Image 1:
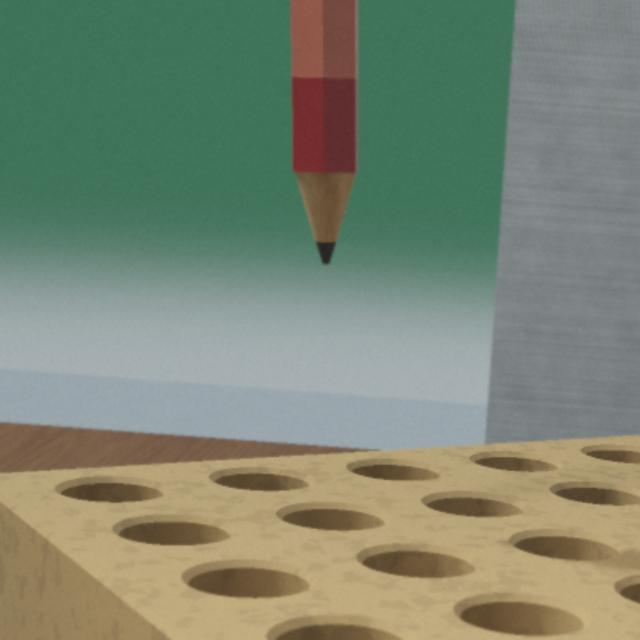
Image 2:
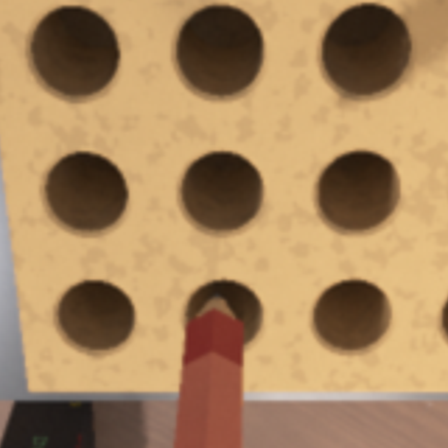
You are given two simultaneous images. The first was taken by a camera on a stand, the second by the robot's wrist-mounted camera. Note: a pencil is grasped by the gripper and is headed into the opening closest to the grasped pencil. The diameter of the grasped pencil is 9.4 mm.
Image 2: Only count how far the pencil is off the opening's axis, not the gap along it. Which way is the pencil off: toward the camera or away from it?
Away from the camera, 3.0 mm.
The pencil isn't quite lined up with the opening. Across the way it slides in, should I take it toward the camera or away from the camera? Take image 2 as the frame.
toward
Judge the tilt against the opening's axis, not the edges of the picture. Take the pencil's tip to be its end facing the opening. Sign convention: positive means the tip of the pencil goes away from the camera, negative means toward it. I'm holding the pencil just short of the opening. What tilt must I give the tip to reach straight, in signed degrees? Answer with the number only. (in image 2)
3
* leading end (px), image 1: [326, 263]
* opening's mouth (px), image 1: [333, 515]
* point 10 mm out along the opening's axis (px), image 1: [337, 446]
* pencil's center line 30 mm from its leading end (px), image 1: [324, 28]
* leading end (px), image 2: [217, 296]
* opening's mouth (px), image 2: [222, 193]
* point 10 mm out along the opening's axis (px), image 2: [221, 215]
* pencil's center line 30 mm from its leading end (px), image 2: [211, 406]
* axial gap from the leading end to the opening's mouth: 35.1 mm
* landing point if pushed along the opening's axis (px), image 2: [222, 210]
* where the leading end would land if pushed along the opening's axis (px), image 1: [314, 517]
